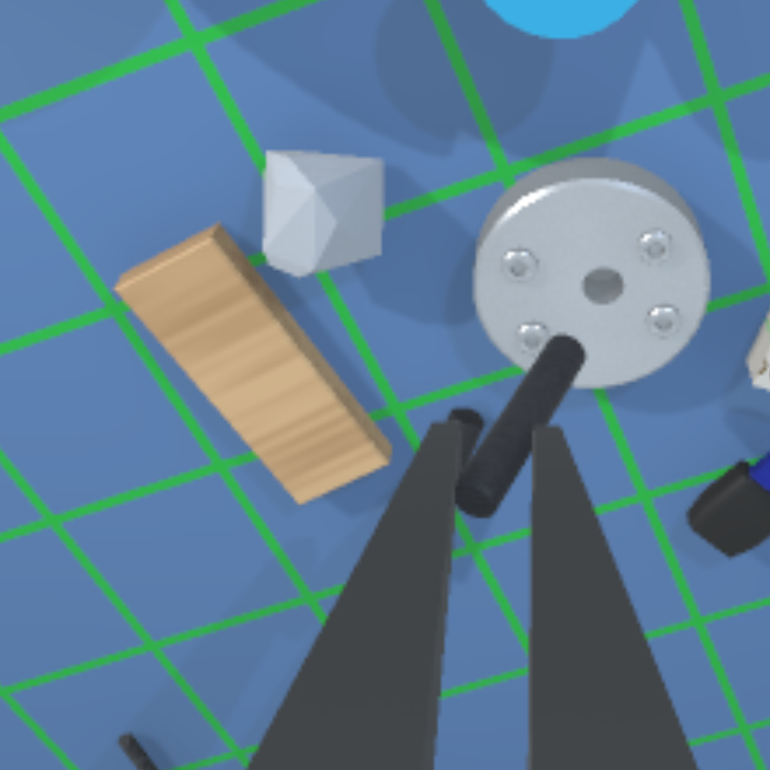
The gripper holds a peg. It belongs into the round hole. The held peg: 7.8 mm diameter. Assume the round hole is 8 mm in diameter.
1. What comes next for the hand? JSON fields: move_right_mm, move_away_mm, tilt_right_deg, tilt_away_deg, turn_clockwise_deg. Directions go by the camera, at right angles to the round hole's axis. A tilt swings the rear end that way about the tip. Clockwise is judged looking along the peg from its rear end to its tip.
{"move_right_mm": 7.4, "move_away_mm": -4.2, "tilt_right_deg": 21, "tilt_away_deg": -3, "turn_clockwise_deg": 0}
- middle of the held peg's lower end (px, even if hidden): (567, 350)
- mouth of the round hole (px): (603, 286)
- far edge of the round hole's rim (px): (604, 304)
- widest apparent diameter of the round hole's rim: 42 px
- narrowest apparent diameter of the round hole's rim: 36 px
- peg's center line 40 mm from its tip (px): (481, 488)
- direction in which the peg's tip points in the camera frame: [0.31, -0.57, 0.76]
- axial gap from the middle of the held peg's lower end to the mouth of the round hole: 15.8 mm
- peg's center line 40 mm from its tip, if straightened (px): (572, 484)
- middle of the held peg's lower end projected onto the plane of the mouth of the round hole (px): (565, 307)
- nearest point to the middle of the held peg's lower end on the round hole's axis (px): (607, 327)
